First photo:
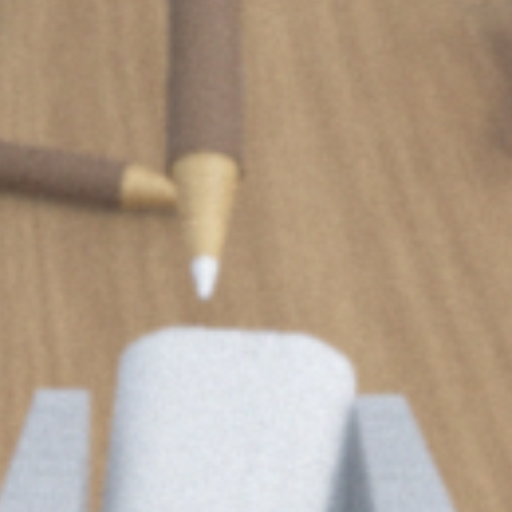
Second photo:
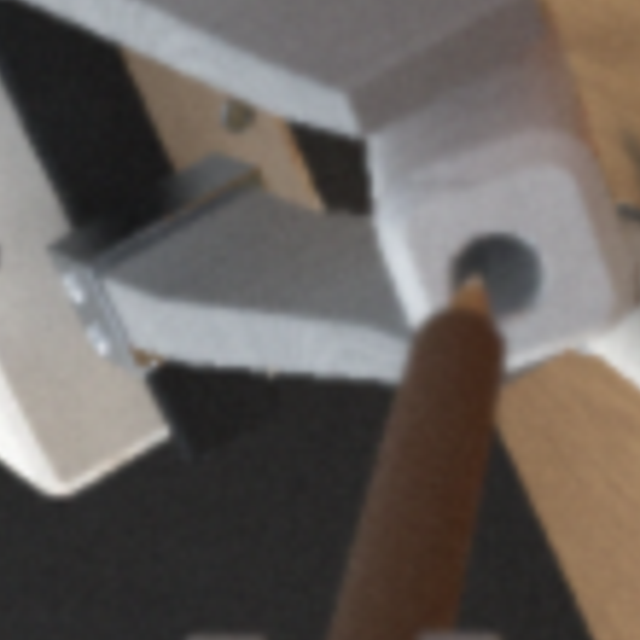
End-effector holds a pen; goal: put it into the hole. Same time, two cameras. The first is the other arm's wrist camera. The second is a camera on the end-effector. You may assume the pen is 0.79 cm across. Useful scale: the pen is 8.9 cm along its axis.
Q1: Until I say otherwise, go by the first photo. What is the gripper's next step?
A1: Swing the pen's tail end 5° to the right and 9° away from the viewer, pivoting on its leading end. Shift the pen 4.4 mm to the right and 0.9 mm away from the viewer. Then push it straight in.
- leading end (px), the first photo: (204, 296)
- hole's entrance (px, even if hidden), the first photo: (244, 374)
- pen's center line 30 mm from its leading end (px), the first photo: (204, 45)
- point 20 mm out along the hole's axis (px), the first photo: (257, 214)
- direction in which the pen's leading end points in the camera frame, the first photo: [-0.01, 0.89, -0.45]
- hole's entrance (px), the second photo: (497, 278)
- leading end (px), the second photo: (476, 279)
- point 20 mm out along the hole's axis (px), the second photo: (516, 381)
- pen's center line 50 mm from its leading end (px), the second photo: (405, 573)
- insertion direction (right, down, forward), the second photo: [-0.02, -0.54, 0.84]
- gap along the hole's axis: 8.1 mm
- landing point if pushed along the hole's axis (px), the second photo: (469, 240)
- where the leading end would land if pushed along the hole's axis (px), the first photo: (197, 364)
